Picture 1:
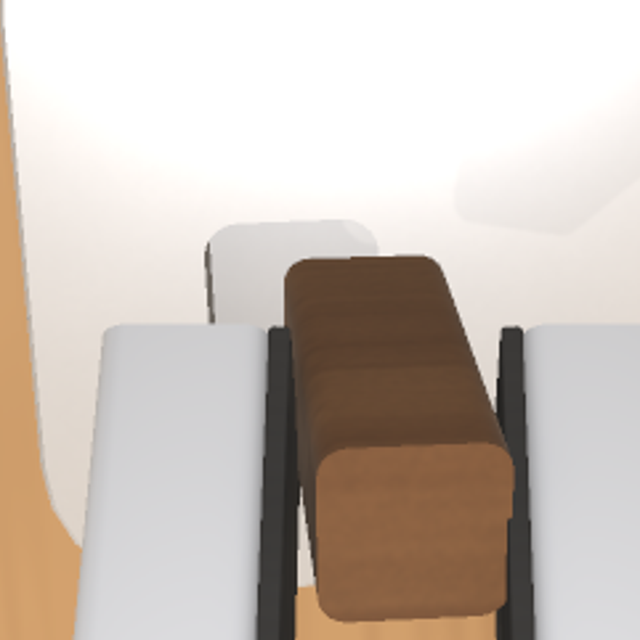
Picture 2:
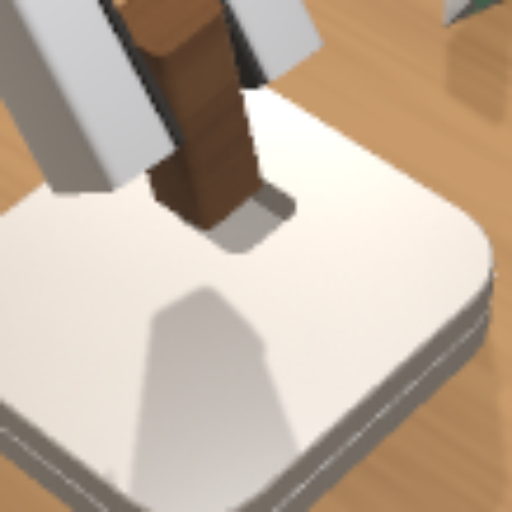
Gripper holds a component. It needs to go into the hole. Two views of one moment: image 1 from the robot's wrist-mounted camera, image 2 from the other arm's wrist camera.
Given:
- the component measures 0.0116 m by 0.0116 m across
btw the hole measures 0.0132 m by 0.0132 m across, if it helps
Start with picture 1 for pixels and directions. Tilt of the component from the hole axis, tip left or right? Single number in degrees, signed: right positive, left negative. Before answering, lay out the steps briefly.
Tip at x=364, y=331
30 mm back along its center line: x=411, y=521
If it were straight, that would be at x=367, y=468
The difference has a component of 47.2 px right
At about 16.83 px/mm, that's 47.2 / 16.83 = 2.8 mm
Its tail end leans asin(2.8 / 30) = 5° that way, so its tip points left
Final answer: -5
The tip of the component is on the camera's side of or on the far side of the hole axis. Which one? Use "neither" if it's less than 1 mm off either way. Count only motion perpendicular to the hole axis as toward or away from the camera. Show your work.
Picture 1: tip at x=364, y=331, hole at x=294, y=305
Picture 2: tip at x=208, y=188, hole at x=236, y=208
Let g be the gap along the axis, d the offset away from picture 1's camera, and s the offset to the right in picture 1
s ≈ 5.2 mm
In picture 1 it looks 1.4 mm out along the axis: 0.26 g + 0.96 d - 0.06 s = 1.4
In picture 2 it looks 2.7 mm out along the axis: 0.67 g + 0.56 d - 0.48 s = 2.7
Solving: g = 8.1 mm, d = -0.4 mm
Final answer: neither
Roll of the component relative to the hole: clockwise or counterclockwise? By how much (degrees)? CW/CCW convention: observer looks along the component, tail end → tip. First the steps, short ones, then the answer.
Across its tip, its midline runs from x=284, y=334 to x=443, y=328
Matched to the hole, that would run from x=284, y=337 to x=443, y=325
So it's rolled about 2° clockwise
Final answer: clockwise, 2°
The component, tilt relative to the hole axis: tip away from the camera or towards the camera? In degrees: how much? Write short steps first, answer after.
If it were straight, the component would be seen about 16° from end-on
It's seen about 23° from end-on
Its tail end leans 23 - 16 = 7° away from the camera, so its tip points towards the camera
Final answer: towards, 7°
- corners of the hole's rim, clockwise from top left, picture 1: x=202, y=225, x=377, y=217, x=384, y=384, x=213, y=391
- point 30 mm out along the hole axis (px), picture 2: x=230, y=50
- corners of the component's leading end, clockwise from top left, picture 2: x=147, y=195, x=208, y=145, x=268, y=182, x=207, y=234
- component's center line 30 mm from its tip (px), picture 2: x=165, y=24
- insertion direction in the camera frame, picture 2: [0.03, 0.70, 0.71]
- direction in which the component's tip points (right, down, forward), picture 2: [0.17, 0.71, 0.69]
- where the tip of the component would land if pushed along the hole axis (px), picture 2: x=209, y=230
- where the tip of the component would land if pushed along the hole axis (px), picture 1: x=363, y=302
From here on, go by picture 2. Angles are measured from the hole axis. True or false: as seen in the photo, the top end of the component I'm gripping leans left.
True
